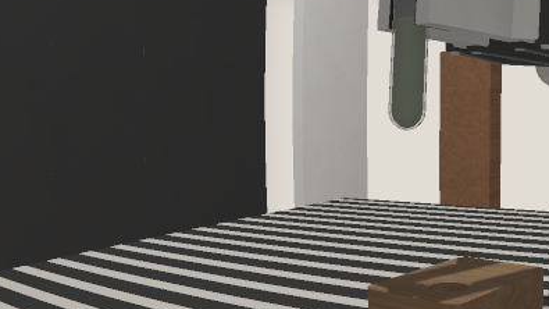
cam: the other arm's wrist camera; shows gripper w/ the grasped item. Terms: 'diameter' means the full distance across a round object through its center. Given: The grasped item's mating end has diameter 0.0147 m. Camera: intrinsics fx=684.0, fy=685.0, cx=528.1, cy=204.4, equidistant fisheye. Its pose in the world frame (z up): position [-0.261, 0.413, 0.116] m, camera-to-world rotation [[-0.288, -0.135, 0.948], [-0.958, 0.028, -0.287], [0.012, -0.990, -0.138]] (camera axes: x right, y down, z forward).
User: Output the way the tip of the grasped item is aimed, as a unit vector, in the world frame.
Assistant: [-0.17, 0.05, -0.98]
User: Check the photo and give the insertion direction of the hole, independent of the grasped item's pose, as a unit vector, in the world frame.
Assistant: [0.00, 0.00, -1.00]
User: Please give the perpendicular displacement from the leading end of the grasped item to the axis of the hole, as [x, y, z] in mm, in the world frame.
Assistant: [-5.9, -15.7, 0.0]
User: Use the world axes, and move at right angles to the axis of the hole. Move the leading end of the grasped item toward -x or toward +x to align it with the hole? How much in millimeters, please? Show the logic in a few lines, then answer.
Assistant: Move to the right ≈ 16.4 mm, along [-0.14, -0.99, 0.00]
Move further from the camera ≈ -3.6 mm, along [0.99, -0.14, 0.00]
x: 16.4 × -0.14 + -3.6 × 0.99 = -5.9 mm
=> 5.9 mm -x
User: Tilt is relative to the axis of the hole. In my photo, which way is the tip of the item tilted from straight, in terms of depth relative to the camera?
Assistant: Toward the camera
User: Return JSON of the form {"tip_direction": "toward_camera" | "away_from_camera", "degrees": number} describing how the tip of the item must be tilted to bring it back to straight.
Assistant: {"tip_direction": "away_from_camera", "degrees": 10}
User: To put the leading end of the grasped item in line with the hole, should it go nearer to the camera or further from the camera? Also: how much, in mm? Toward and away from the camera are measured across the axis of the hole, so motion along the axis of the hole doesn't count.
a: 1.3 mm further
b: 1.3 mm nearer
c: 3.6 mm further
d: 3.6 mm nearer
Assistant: d
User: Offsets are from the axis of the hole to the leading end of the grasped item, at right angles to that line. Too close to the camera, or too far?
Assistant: Too far.
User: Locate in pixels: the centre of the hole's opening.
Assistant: [448, 284]
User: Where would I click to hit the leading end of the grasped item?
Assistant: [406, 129]
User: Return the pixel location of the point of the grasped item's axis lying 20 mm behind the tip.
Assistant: [408, 79]
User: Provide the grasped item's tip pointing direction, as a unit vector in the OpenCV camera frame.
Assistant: [-0.01, 1.00, -0.04]
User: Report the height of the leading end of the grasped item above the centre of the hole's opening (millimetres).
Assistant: 61.6
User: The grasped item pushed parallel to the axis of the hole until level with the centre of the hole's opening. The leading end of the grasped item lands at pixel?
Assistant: [408, 283]
